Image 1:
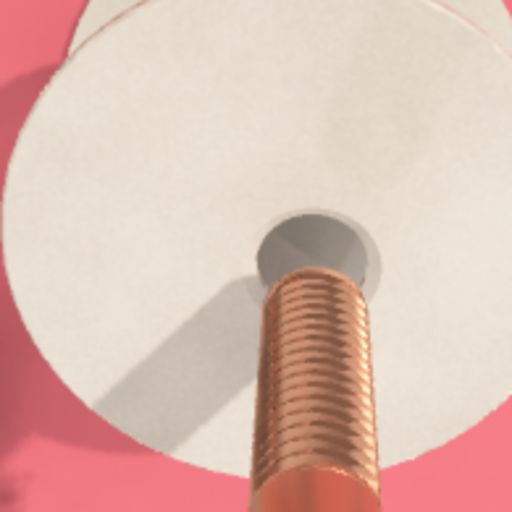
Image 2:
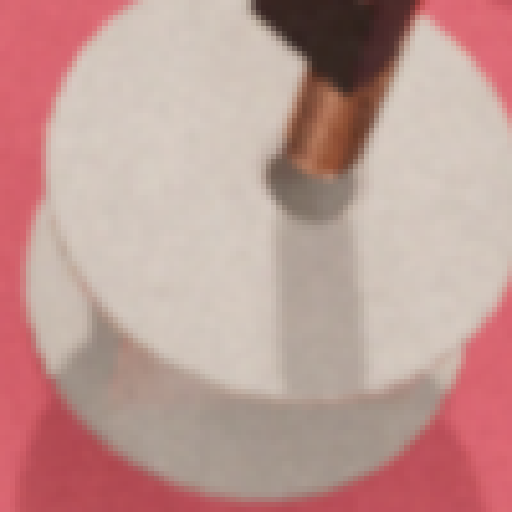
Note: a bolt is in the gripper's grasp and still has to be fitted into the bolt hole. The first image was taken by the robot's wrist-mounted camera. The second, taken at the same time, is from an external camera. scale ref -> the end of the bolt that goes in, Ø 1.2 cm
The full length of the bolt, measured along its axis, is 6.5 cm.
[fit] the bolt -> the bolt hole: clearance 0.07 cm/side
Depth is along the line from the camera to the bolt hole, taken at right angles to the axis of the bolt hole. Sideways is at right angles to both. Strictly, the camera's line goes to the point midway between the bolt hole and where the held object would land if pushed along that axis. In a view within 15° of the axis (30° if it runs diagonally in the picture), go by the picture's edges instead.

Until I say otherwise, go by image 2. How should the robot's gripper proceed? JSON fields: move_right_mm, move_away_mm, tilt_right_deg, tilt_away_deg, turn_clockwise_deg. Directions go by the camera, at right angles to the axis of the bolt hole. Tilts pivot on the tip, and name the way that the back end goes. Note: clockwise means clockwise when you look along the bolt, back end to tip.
{"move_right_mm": 0.3, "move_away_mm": -0.5, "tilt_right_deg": 0, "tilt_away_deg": 0, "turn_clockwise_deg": 0}
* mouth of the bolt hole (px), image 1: [312, 269]
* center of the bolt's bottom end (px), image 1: [315, 310]
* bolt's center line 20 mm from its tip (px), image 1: [315, 425]
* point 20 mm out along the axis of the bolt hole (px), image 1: [311, 369]
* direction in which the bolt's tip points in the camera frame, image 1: [0.00, -0.34, 0.94]
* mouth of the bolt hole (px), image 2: [313, 175]
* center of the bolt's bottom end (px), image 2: [323, 141]
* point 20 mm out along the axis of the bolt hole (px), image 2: [337, 110]
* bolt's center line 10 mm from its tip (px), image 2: [335, 107]
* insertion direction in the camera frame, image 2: [-0.04, 0.52, 0.85]
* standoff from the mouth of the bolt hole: 9.7 mm
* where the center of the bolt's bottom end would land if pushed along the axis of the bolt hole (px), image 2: [312, 172]
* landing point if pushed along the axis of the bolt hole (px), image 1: [315, 265]
